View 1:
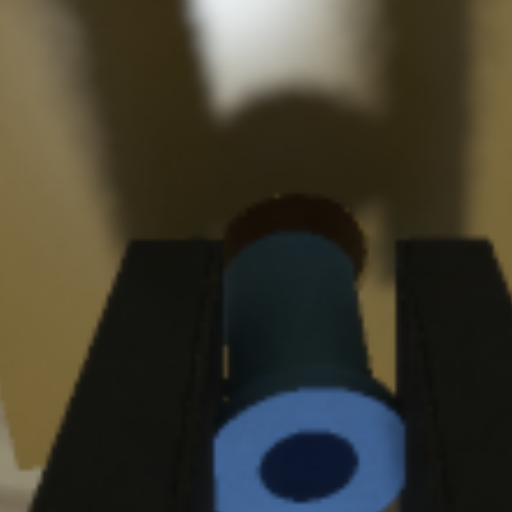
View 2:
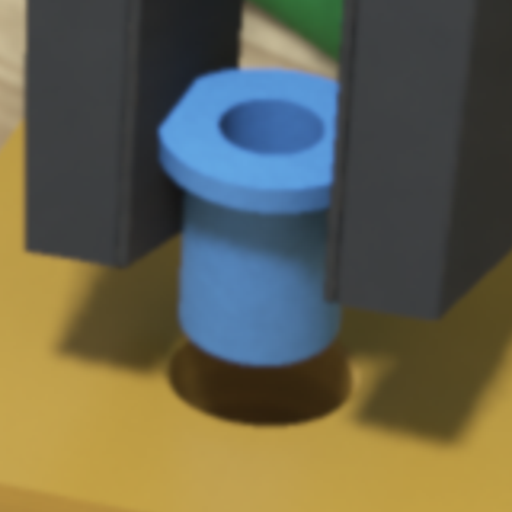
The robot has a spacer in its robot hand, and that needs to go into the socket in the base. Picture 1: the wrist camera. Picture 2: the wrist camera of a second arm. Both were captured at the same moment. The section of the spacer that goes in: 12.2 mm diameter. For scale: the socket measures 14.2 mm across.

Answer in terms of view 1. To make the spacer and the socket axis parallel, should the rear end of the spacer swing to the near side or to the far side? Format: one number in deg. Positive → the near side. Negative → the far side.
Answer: 4
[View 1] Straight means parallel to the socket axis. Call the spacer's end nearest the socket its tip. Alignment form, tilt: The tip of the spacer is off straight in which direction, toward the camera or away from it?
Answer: The tip is off straight by 4° toward the camera.
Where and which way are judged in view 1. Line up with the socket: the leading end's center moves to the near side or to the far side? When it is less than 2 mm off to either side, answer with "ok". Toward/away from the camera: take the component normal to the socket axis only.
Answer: ok
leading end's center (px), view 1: (288, 283)
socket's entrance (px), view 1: (293, 260)
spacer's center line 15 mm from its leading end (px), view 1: (305, 441)
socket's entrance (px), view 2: (261, 370)
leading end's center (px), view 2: (259, 315)
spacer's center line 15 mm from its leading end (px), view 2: (270, 150)
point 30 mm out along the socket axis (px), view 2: (283, 16)
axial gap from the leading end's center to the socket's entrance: 4.0 mm
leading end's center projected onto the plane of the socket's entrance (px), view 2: (256, 360)
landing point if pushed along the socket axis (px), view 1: (285, 250)
